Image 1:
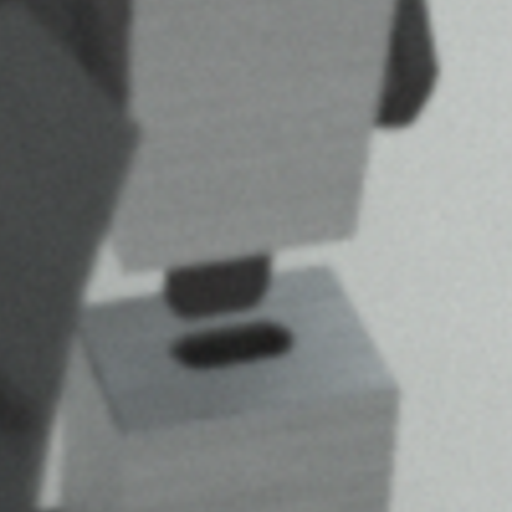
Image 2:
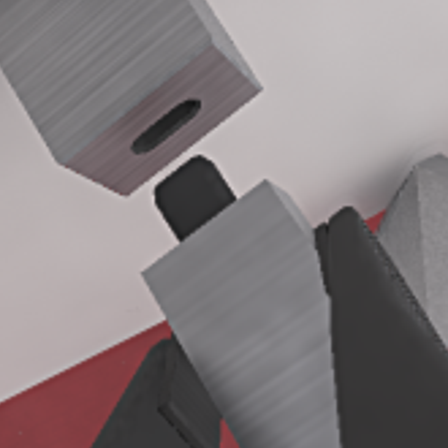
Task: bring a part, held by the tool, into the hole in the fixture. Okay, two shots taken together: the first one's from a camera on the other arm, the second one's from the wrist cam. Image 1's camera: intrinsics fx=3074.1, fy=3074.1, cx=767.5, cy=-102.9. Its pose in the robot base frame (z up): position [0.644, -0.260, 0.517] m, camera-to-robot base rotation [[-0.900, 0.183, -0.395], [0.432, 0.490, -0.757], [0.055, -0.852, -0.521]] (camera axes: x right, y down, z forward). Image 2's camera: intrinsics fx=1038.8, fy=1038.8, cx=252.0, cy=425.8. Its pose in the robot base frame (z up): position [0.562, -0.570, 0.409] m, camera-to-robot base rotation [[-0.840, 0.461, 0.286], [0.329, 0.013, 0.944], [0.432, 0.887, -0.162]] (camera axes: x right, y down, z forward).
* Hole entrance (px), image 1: x=232, y=345
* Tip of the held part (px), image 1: x=215, y=303
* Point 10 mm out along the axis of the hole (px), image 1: x=238, y=247
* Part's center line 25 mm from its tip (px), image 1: x=237, y=54
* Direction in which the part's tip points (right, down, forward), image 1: [-0.16, 0.83, 0.53]
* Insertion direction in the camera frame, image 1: [-0.14, 0.87, 0.48]
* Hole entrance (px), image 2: x=166, y=126
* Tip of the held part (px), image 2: x=178, y=173
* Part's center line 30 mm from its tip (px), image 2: x=308, y=377
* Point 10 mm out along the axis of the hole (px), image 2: x=206, y=192
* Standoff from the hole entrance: 5.4 mm
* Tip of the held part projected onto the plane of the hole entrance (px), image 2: x=156, y=139
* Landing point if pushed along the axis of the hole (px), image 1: x=212, y=356
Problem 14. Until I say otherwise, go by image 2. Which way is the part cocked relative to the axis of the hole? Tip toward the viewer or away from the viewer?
Toward
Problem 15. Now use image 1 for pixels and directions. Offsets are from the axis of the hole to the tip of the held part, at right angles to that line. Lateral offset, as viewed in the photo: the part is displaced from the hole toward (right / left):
Left
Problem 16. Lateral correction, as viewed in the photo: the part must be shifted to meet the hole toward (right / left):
Right
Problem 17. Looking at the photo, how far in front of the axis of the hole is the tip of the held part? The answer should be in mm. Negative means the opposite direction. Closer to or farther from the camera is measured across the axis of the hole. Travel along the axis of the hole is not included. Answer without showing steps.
1.5
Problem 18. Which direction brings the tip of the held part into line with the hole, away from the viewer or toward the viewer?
Away
